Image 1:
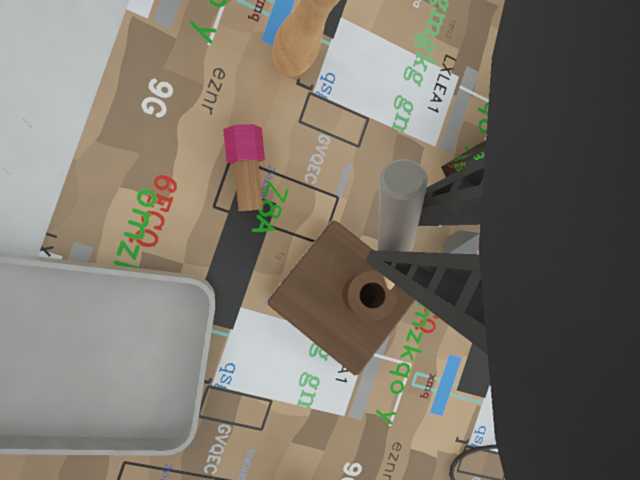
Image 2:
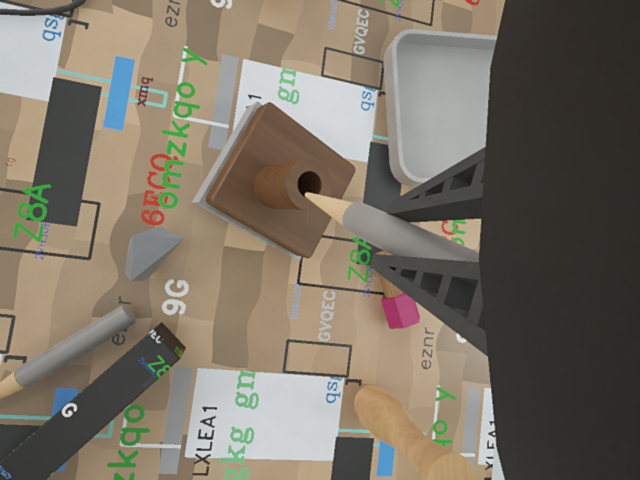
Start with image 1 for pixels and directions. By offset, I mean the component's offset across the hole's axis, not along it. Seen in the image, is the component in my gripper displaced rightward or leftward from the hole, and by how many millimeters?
Rightward, 6.0 mm

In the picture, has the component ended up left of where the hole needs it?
No

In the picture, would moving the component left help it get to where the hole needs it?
Yes

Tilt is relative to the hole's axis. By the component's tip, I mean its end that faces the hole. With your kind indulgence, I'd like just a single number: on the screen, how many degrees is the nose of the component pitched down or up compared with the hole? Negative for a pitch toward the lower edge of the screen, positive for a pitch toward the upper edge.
-17°

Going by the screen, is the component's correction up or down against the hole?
The correction is down on the screen.

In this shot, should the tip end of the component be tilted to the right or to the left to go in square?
It should be tilted to the left.

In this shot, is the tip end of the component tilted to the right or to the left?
It's tilted to the right.

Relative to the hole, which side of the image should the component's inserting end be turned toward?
Left
